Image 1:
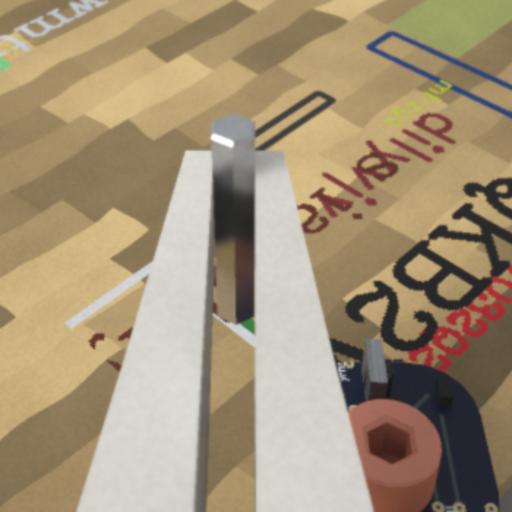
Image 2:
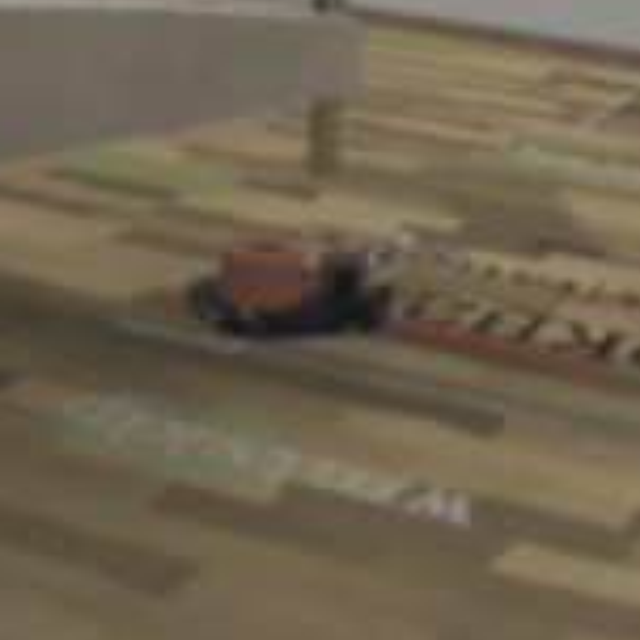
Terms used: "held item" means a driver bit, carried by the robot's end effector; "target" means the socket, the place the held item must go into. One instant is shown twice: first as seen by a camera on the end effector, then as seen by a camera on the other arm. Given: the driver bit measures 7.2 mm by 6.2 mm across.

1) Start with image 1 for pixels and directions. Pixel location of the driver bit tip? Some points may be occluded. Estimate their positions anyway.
(236, 309)

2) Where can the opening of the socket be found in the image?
(389, 440)

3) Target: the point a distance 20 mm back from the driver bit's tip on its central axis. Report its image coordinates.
(234, 228)

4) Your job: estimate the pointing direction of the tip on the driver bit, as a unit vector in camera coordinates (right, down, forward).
[0.07, 0.75, 0.65]

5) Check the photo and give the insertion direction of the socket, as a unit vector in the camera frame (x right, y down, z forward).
[0.06, 0.78, 0.62]

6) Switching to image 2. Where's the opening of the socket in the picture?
(263, 246)

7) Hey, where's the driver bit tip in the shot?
(324, 175)

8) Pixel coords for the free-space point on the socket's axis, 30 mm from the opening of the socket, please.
(273, 91)

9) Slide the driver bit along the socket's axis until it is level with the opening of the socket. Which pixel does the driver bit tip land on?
(321, 207)

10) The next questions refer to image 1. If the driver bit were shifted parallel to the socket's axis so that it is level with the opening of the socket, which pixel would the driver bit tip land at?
(236, 335)

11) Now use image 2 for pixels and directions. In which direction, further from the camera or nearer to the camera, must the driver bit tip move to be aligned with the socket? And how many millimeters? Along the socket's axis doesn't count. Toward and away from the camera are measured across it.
29.2 mm nearer

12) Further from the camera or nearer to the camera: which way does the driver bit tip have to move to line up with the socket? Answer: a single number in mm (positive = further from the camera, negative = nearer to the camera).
-29.2

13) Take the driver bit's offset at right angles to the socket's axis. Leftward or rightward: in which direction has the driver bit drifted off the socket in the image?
Rightward

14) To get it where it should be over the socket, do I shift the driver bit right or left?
left

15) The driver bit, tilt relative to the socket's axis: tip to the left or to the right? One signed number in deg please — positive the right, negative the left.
2

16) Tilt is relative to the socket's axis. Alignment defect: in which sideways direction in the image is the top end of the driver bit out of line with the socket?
Left

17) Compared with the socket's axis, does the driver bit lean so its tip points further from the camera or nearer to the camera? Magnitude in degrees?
1 deg further
